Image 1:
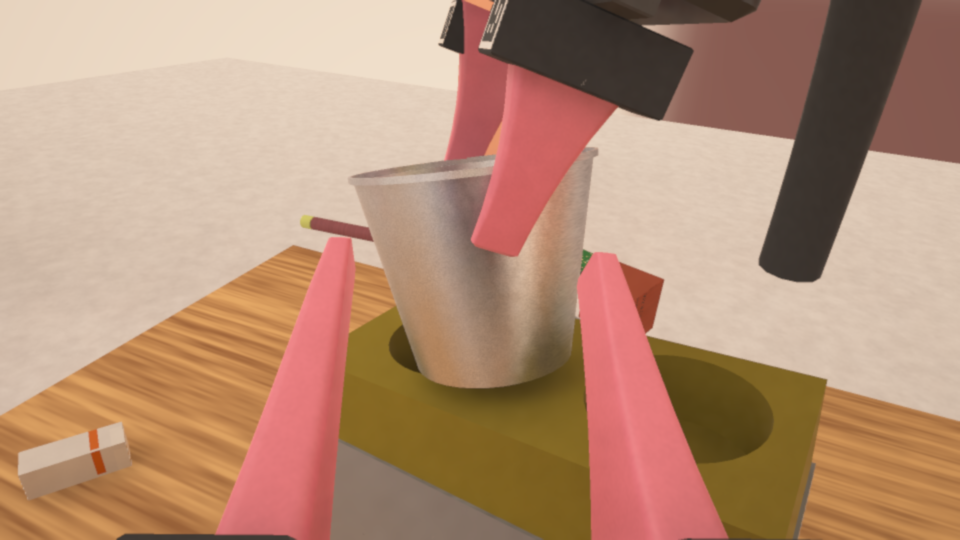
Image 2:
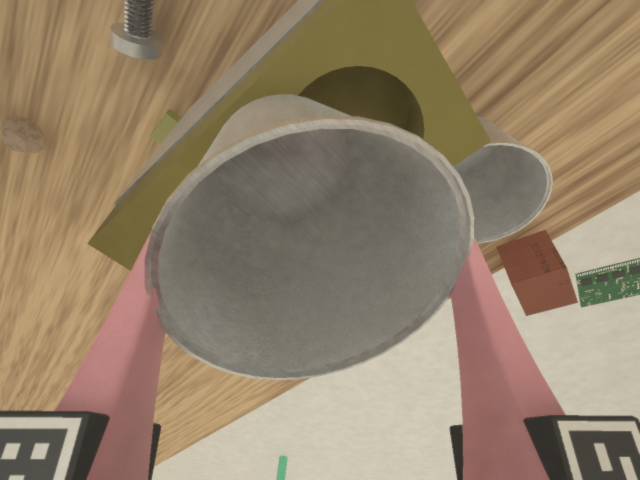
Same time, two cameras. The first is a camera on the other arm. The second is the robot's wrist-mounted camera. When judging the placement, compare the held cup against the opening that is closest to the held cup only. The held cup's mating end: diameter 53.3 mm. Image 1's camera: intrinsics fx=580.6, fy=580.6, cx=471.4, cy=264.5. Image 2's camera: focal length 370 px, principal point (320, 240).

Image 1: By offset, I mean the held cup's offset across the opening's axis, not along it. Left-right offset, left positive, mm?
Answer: -12.3 mm
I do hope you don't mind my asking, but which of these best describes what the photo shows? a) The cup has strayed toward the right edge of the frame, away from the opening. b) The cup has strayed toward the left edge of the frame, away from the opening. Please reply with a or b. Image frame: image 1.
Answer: a
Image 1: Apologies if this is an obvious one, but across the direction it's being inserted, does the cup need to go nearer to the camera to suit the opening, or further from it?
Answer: further
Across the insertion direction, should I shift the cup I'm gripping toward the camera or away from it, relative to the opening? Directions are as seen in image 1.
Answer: I should shift it away from the camera.
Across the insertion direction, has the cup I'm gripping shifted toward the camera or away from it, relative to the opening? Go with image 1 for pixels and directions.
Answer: It has shifted toward the camera.
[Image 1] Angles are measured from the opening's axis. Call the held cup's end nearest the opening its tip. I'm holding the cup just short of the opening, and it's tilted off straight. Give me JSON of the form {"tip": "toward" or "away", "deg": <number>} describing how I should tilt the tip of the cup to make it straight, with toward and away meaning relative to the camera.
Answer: {"tip": "away", "deg": 10}
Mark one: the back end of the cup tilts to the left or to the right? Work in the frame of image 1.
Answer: left
